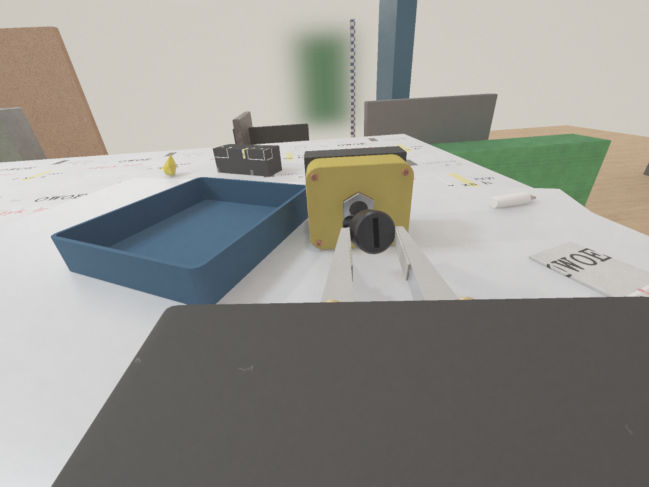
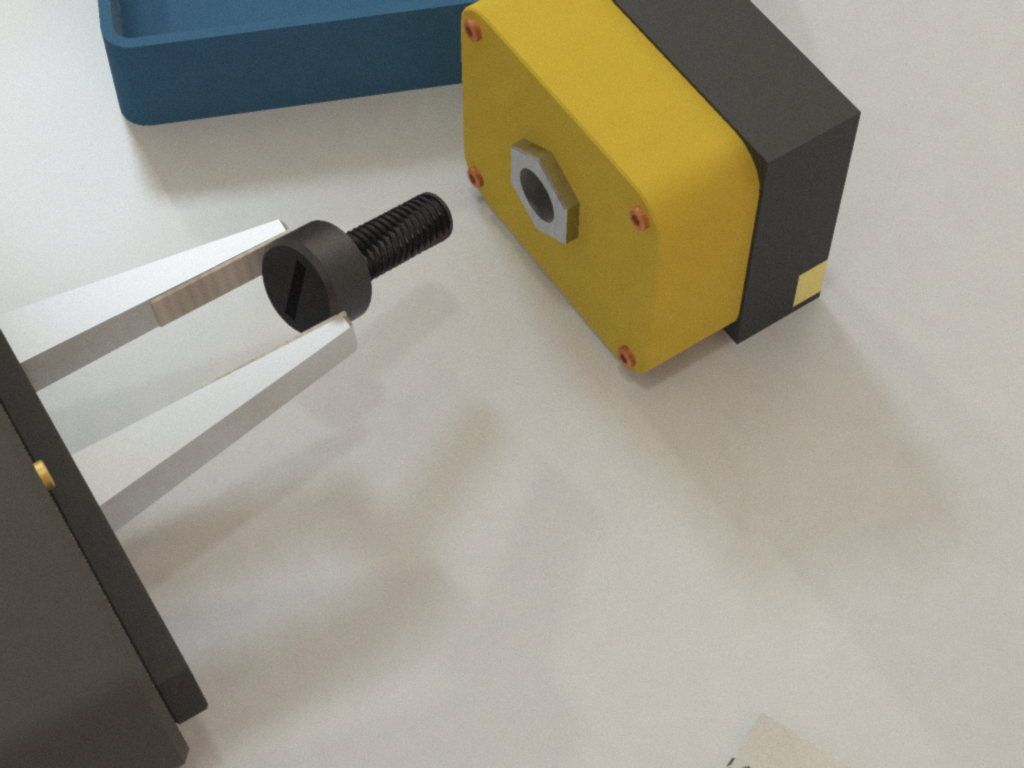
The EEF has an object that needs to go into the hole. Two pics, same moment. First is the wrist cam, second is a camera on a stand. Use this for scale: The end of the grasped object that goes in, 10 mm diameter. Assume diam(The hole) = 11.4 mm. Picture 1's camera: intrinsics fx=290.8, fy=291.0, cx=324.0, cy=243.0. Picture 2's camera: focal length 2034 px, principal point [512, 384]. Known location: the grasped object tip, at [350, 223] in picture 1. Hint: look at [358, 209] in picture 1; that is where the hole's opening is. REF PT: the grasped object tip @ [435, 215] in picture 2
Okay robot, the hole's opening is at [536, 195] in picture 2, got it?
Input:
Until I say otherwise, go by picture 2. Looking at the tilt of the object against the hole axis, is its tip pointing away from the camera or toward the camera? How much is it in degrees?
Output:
away, 21°

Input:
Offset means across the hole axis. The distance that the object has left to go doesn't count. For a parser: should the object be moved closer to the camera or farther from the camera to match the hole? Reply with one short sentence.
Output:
It should be moved closer to the camera.

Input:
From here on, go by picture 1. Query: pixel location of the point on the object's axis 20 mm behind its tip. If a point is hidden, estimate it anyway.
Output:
[363, 228]

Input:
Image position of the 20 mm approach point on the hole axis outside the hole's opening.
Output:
[363, 224]

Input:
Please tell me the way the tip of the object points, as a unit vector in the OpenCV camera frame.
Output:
[-0.22, -0.17, 0.96]

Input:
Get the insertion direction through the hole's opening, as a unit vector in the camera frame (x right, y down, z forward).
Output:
[-0.03, -0.48, 0.88]

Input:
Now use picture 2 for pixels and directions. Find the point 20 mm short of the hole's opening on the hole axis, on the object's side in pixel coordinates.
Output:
[446, 243]

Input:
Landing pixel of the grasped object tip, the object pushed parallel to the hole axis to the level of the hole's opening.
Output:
[516, 172]

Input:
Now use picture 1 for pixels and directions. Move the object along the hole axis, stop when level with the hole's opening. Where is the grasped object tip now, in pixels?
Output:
[347, 210]
